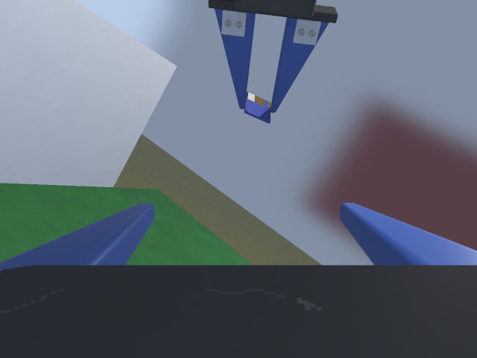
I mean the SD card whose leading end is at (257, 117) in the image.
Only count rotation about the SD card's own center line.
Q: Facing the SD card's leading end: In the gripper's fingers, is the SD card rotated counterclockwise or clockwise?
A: Clockwise
